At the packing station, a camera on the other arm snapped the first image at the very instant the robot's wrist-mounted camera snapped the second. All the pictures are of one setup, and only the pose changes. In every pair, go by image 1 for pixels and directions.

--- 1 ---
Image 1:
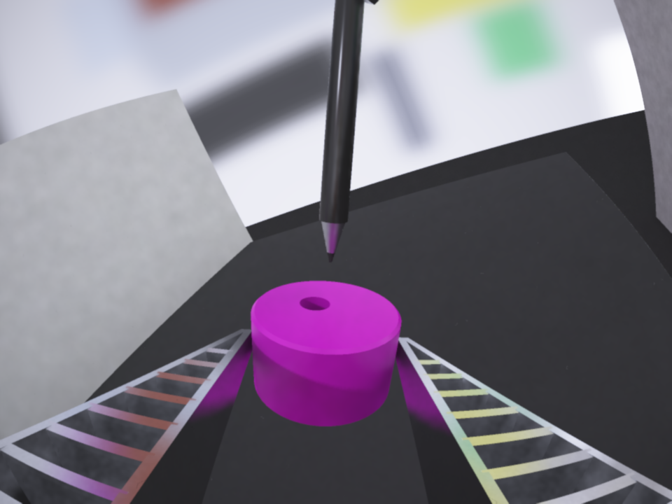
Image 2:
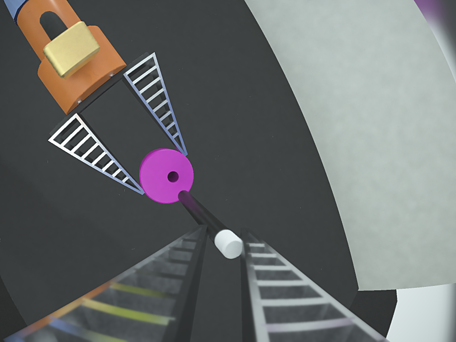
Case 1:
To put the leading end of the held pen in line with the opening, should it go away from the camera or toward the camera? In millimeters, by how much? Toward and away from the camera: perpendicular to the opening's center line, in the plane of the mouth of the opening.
12.0 mm toward

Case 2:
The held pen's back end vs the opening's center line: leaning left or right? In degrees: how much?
0 degrees

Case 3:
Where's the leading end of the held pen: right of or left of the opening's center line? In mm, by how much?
4.5 mm right
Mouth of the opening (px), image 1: (314, 303)
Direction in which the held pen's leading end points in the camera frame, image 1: [-0.07, 0.95, 0.31]

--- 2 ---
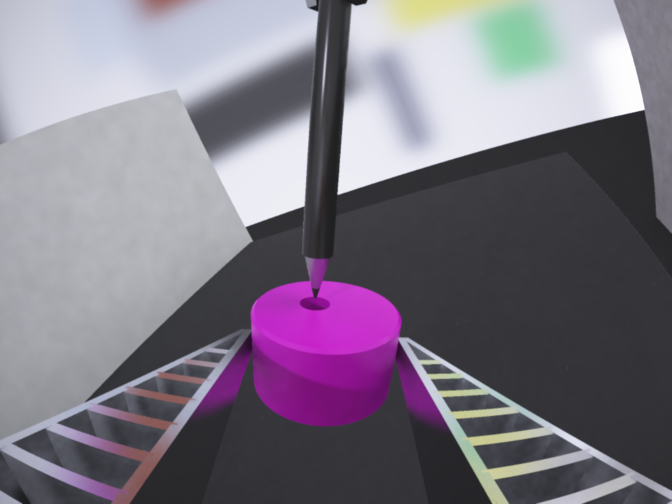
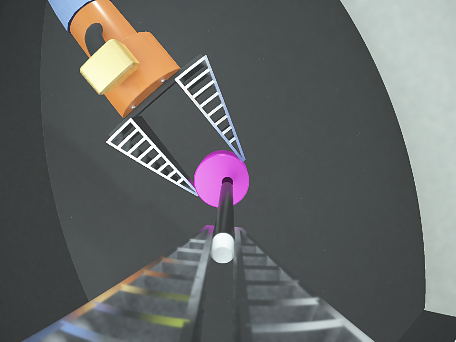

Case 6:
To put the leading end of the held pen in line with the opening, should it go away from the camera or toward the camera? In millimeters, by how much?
0.0 mm

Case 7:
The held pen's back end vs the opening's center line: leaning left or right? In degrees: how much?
0 degrees

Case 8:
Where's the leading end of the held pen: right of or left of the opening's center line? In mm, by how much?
0.0 mm
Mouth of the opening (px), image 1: (314, 303)
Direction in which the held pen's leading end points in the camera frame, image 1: [-0.07, 0.95, 0.31]

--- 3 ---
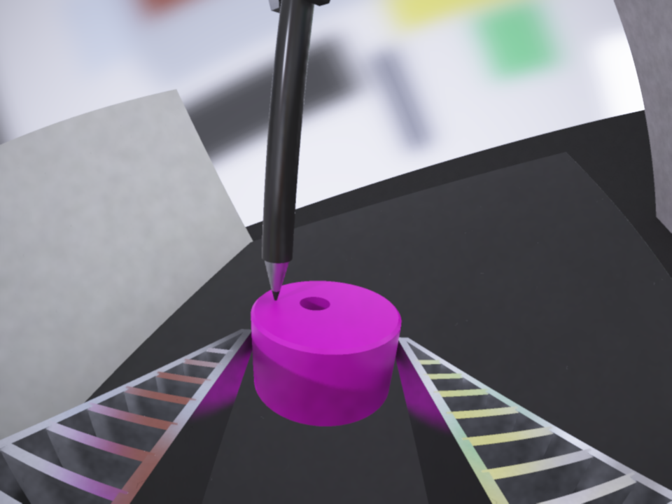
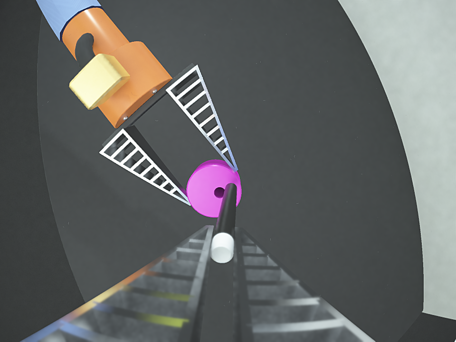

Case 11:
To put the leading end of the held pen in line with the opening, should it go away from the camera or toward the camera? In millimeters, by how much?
1.4 mm toward

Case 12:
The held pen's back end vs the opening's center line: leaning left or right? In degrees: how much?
1 degree right

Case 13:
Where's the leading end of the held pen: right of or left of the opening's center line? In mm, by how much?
13.5 mm left
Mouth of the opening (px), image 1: (314, 303)
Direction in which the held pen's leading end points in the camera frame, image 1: [-0.10, 0.94, 0.33]

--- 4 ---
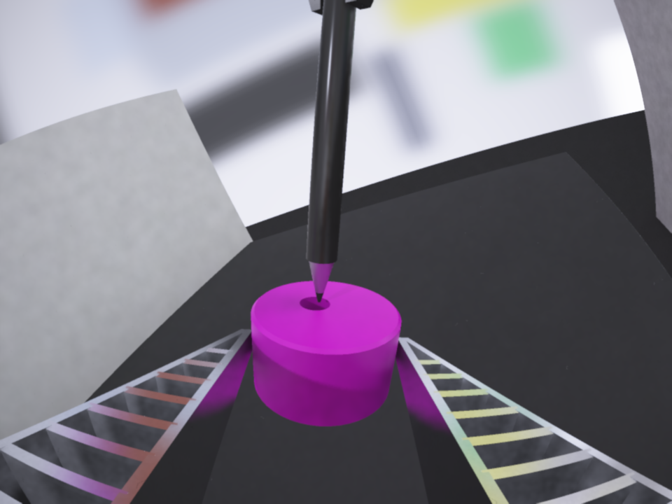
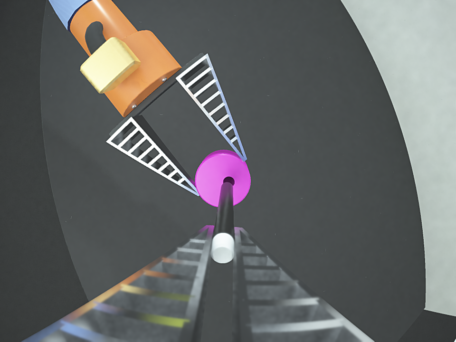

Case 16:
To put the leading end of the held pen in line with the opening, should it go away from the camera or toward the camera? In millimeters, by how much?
0.3 mm away

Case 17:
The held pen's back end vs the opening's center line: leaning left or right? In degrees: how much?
0 degrees

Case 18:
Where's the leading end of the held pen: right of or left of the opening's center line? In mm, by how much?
1.4 mm right
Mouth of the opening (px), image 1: (314, 303)
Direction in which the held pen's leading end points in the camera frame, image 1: [-0.07, 0.95, 0.31]
